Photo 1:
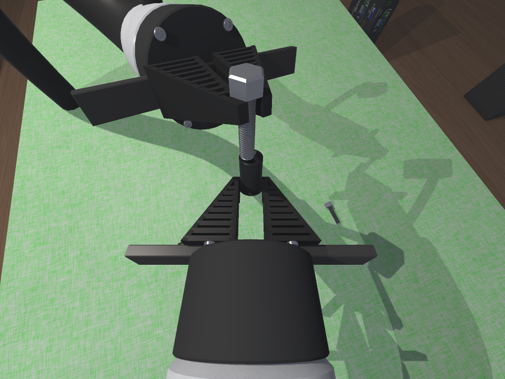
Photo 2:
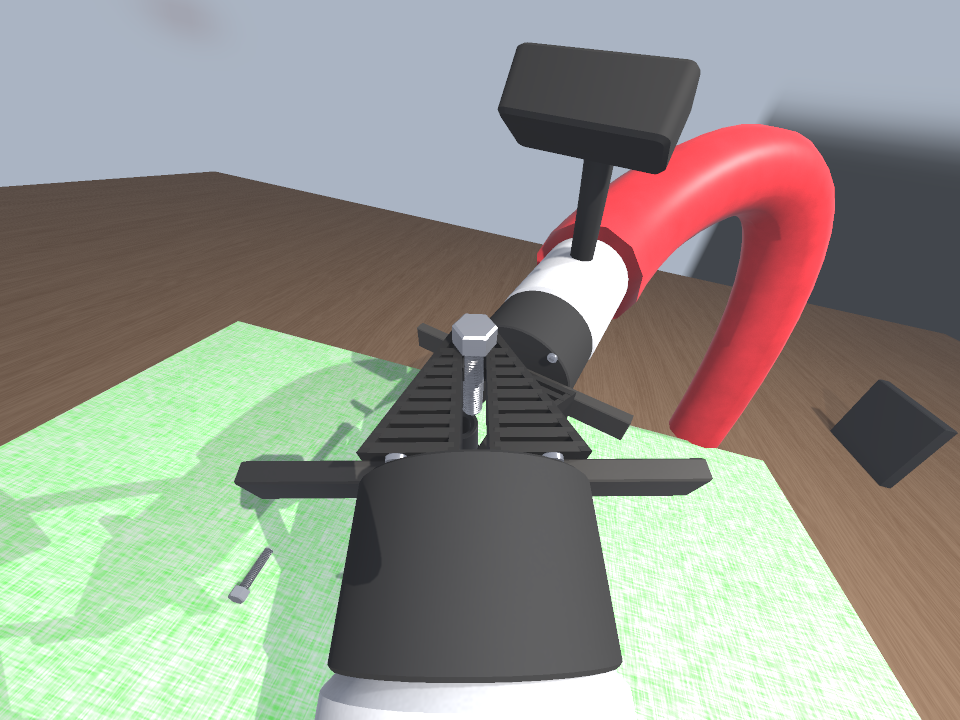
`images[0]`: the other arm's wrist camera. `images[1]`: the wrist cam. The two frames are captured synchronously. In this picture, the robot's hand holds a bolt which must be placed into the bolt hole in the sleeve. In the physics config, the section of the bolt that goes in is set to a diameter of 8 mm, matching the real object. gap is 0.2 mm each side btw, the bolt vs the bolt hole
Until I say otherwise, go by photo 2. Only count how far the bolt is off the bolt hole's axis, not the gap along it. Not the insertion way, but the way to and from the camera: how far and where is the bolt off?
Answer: 3.4 mm too far from the camera

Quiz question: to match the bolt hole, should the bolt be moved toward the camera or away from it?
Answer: Toward it

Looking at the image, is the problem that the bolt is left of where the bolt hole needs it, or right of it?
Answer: It's right of it.

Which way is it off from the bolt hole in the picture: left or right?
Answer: Right

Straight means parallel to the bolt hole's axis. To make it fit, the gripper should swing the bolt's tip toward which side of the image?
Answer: Right

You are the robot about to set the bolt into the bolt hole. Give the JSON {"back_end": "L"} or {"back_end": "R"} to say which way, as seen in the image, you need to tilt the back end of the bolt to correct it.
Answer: {"back_end": "L"}

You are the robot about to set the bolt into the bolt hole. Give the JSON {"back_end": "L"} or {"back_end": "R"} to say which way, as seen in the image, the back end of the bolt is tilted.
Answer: {"back_end": "R"}

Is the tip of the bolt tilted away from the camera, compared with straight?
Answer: No

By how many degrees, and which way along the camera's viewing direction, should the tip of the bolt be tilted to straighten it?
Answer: 4° away from the camera
